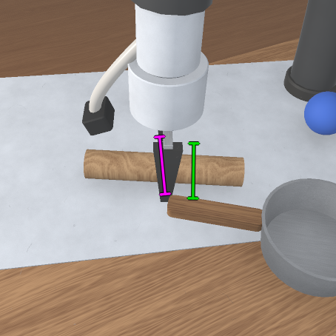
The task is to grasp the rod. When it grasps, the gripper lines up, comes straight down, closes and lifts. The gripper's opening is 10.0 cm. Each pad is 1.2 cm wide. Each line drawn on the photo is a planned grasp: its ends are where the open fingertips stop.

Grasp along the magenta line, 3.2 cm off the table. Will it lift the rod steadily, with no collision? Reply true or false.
false
